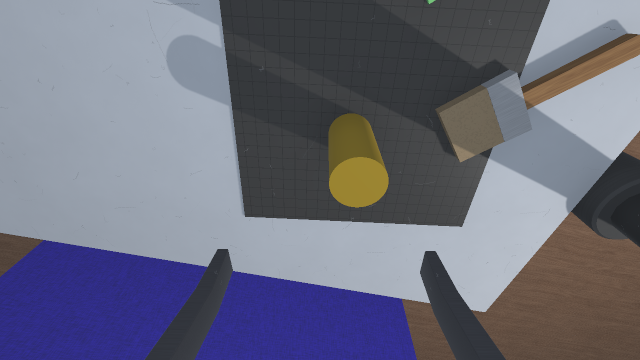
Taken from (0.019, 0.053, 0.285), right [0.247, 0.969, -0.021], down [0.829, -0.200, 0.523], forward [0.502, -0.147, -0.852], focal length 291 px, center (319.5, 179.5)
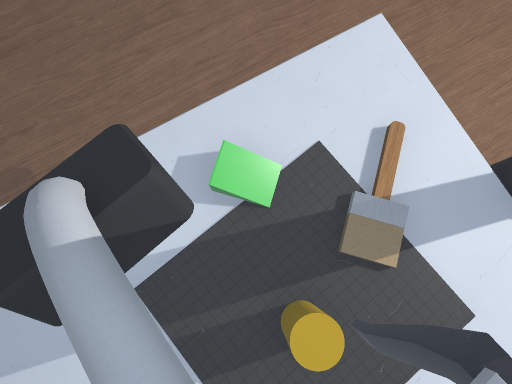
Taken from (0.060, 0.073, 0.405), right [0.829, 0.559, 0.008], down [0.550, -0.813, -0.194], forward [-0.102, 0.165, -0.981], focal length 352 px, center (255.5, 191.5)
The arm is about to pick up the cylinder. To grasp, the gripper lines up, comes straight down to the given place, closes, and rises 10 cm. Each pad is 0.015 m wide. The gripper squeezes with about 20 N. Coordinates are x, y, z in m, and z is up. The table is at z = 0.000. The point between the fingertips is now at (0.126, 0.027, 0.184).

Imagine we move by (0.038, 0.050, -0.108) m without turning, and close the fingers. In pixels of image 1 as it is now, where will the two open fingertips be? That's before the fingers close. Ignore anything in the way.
(337, 186) and (449, 186)

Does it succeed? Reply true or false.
false

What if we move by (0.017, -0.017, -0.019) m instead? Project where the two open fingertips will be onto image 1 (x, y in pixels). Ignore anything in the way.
(225, 260) and (385, 262)

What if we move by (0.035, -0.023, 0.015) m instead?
(209, 335) and (390, 338)
